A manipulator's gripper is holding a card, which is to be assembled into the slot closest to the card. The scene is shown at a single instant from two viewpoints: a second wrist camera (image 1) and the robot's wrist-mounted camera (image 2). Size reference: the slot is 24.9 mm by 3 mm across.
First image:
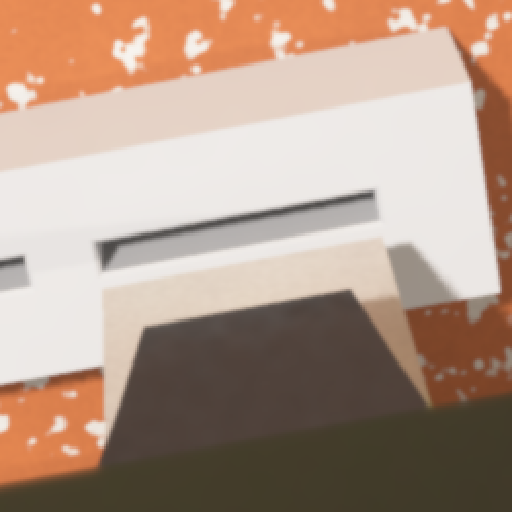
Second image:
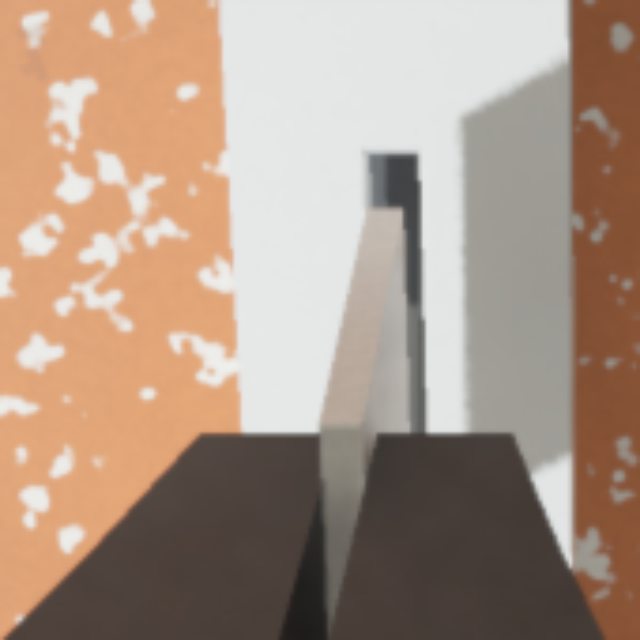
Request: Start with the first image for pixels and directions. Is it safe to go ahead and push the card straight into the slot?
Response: Yes. It's lined up and straight, so guide it straight in.
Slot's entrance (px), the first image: (238, 233)
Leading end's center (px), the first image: (243, 272)
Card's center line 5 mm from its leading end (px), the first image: (247, 297)
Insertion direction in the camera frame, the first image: [0.00, -0.44, 0.90]
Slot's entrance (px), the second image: (400, 349)
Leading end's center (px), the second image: (391, 402)
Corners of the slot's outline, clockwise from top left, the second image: (368, 153), (419, 153), (429, 535), (381, 535)
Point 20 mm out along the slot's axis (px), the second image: (377, 482)
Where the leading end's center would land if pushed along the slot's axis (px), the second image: (400, 350)
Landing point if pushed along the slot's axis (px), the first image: (237, 233)
